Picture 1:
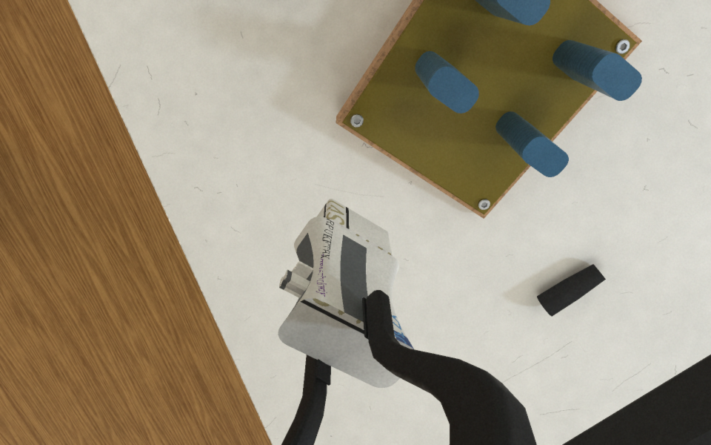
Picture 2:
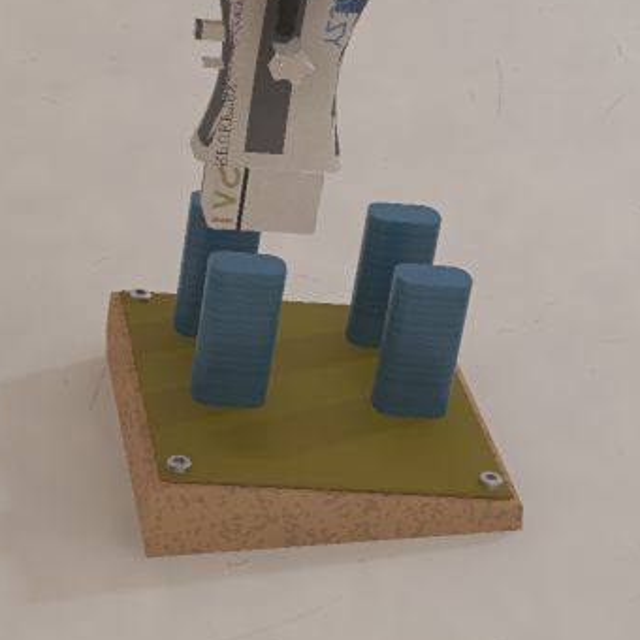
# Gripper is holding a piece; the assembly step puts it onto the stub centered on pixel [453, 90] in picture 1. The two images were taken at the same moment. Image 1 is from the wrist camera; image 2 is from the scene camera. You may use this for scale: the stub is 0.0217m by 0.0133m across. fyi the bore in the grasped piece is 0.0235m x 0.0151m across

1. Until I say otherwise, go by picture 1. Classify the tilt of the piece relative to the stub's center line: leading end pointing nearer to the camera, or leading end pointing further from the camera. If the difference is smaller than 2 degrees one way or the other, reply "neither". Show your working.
If it were straight, the piece would be seen about 29° from end-on
It's seen about 29° from end-on
Its rear end leans 29 - 29 = 0°
Answer: neither

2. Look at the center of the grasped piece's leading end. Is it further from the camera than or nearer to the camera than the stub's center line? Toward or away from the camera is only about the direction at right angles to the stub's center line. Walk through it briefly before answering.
Picture 1: leading end at [347, 233], stub at [453, 90]
Picture 2: leading end at [256, 216], stub at [248, 262]
Let g be the gap along the axis, d the offset away from picture 1's camera, and s the offset to the right in picture 1
s ≈ -56.8 mm
In picture 1 it looks 11.1 mm out along the axis: 0.3 g + 0.85 d + 0.43 s = 11.1
In picture 2 it looks 11.7 mm out along the axis: 0.91 g - 0.18 d + 0.38 s = 11.7
Solving: g = 41.9 mm, d = 27.0 mm
Answer: Further

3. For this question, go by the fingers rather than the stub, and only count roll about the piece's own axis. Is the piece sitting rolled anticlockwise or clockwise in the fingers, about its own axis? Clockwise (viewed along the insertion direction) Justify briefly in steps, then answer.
Across its leading end, its midline runs from [316, 215] to [375, 249]
Square in the fingers, that would run from [320, 211] to [372, 253]
So it's rolled about 9° anticlockwise
Answer: Anticlockwise

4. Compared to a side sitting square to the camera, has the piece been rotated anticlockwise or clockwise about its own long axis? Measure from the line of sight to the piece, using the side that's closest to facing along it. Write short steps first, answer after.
Across its leading end, its midline runs from [316, 215] to [375, 249]
Square to the camera, that would run from [311, 233] to [382, 232]
So it's rolled about 34° clockwise
Answer: Clockwise
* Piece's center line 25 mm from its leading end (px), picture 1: [347, 269]
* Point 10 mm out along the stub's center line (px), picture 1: [458, 96]
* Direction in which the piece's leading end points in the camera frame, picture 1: [-0.02, -0.46, 0.89]
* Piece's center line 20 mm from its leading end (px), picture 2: [267, 141]
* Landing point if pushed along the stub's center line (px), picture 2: [233, 365]
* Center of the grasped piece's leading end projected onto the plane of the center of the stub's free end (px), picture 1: [346, 188]
